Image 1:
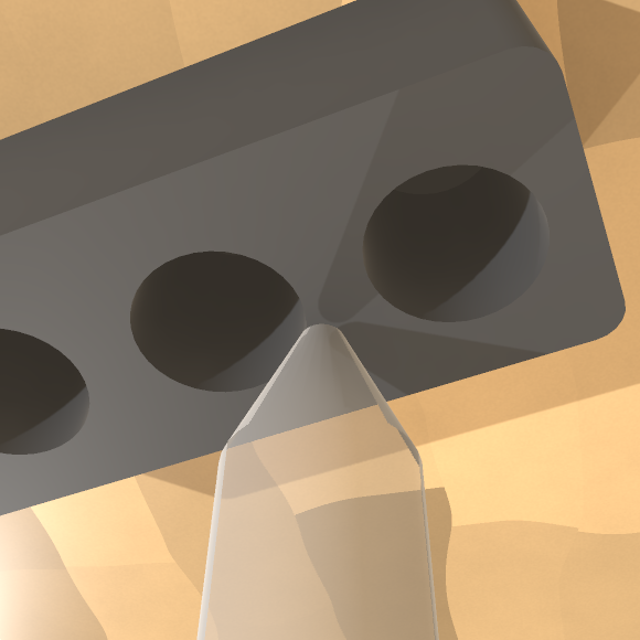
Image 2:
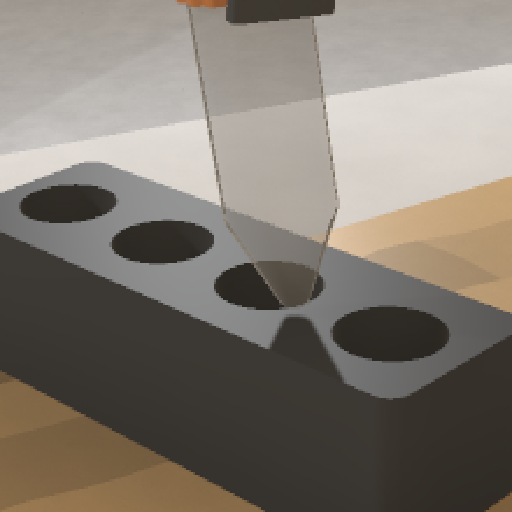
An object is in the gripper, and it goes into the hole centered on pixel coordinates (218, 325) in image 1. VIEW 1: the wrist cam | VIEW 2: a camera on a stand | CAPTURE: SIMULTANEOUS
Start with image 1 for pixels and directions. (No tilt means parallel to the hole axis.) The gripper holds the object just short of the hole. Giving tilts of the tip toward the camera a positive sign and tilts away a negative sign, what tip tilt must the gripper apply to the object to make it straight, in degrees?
-8°

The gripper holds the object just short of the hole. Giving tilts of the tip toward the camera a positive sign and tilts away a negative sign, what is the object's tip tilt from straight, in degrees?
+8°

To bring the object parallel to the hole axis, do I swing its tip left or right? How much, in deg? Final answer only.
0 deg

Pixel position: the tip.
(322, 339)

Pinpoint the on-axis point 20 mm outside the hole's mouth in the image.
(204, 412)

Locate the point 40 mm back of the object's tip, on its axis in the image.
(318, 578)

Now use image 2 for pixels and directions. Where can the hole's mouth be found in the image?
(269, 284)

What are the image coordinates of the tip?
(295, 301)

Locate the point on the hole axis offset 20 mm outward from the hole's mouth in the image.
(268, 212)

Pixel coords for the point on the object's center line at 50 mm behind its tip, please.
(266, 114)

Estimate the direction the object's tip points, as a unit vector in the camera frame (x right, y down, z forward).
[0.16, 0.87, 0.46]

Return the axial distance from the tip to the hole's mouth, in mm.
2.8 mm

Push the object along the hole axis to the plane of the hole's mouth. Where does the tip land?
(295, 311)

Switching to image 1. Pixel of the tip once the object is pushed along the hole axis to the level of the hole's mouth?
(322, 328)

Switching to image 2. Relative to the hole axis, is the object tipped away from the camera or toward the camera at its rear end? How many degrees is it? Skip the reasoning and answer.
toward, 2 deg

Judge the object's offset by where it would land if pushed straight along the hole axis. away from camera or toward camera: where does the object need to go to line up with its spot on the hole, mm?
away from camera, 15.4 mm

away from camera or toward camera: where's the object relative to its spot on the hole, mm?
toward camera, 15.4 mm
